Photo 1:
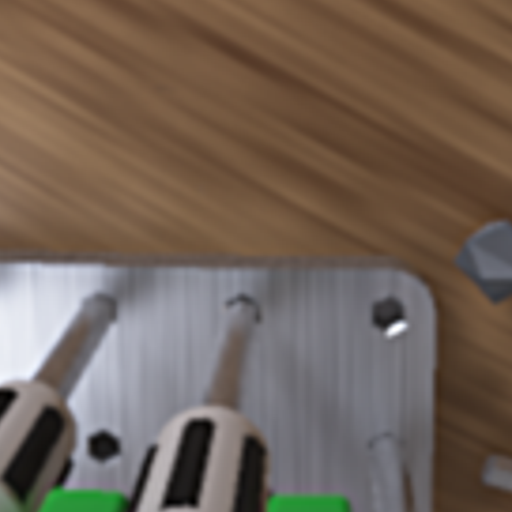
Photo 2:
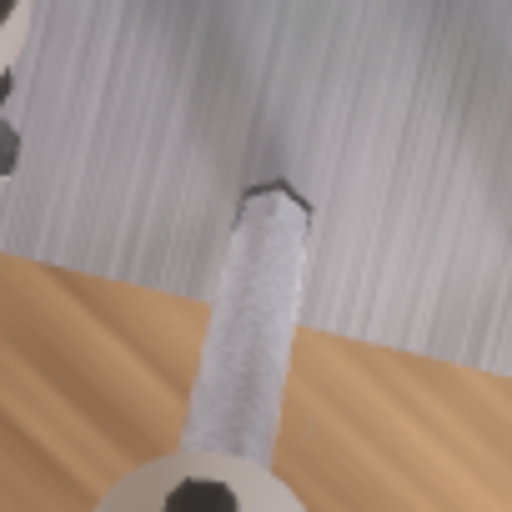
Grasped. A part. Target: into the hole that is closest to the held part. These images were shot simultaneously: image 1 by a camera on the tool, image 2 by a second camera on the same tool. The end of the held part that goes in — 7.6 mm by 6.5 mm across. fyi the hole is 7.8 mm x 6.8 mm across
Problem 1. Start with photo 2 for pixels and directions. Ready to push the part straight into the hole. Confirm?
Yes. It's lined up and straight, so guide it straight in.
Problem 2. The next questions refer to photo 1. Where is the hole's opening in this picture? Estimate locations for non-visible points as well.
[242, 314]
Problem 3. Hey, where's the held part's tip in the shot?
[242, 316]
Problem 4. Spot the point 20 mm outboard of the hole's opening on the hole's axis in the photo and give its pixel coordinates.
[236, 341]
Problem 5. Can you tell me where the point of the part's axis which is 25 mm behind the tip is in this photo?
[234, 351]
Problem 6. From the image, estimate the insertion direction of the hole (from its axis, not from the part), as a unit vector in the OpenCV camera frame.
[0.00, 0.00, 1.00]
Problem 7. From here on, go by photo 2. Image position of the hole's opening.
[273, 219]
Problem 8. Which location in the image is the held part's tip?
[272, 224]
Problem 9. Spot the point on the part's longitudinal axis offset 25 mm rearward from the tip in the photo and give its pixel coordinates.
[255, 307]
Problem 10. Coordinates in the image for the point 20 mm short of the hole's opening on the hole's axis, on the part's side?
[260, 283]
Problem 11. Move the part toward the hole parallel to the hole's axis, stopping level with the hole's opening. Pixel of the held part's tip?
[273, 219]
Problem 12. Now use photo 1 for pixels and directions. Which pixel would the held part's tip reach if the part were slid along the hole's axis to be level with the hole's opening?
[242, 314]
